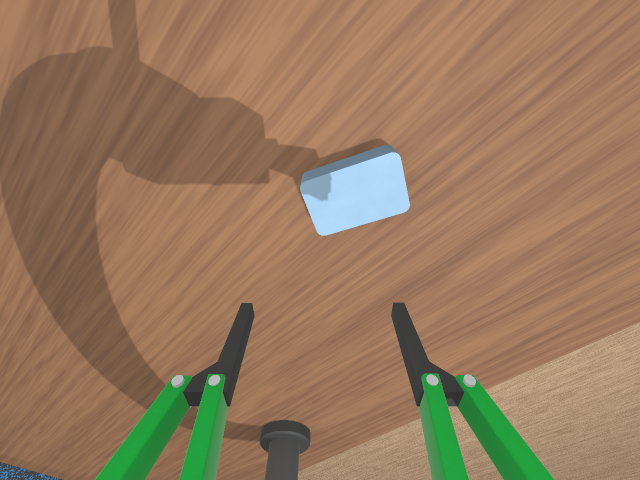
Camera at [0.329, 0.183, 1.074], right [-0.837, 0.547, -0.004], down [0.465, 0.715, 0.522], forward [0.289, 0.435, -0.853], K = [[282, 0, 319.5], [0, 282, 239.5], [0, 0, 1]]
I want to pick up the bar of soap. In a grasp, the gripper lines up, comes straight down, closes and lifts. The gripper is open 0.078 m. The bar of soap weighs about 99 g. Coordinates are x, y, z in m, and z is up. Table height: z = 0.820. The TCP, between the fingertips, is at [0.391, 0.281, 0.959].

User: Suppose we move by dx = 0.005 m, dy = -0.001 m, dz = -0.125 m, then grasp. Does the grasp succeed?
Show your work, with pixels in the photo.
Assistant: Open fingertips: [275, 214] and [358, 214]
Their height above the table: 0.014 m
Way in: a finger hits the bar of soap at [366, 214].
Answer: No.

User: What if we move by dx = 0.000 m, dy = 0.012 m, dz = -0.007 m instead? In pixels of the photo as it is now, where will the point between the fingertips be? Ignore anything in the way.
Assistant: [333, 313]

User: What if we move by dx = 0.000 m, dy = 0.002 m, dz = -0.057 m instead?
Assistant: [323, 254]

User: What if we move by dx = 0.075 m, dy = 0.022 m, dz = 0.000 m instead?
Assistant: [247, 373]

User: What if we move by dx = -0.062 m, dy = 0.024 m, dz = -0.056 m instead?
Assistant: [415, 237]

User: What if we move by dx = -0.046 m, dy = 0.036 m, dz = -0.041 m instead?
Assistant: [406, 271]

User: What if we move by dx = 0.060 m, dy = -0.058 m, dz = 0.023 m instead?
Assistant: [146, 321]

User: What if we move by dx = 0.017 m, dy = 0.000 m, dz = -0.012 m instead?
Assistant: [299, 306]

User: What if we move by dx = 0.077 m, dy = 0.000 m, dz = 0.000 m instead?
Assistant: [222, 356]
